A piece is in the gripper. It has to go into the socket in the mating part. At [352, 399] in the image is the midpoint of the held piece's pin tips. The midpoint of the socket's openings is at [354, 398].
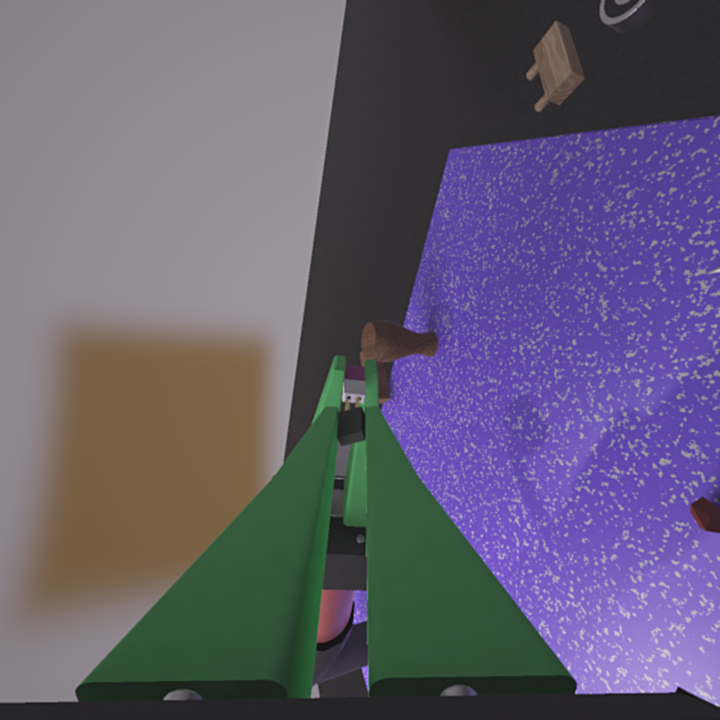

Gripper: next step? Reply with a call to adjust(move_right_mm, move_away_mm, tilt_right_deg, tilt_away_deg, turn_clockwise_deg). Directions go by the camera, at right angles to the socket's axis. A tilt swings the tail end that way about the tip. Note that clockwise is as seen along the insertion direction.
adjust(0.7, 1.0, 2, 0, 26)

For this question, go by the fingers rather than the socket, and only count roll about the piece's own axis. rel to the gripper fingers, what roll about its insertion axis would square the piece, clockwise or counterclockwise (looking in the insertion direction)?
clockwise

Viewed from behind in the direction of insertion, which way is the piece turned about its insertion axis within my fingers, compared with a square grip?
Anticlockwise

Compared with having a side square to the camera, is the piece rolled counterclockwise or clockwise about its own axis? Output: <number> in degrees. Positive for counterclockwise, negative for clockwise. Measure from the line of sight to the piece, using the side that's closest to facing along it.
21
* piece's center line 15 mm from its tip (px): [351, 420]
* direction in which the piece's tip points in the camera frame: [-0.01, -0.52, 0.85]
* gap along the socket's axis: 2 mm
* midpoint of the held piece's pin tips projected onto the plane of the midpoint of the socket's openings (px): [352, 396]
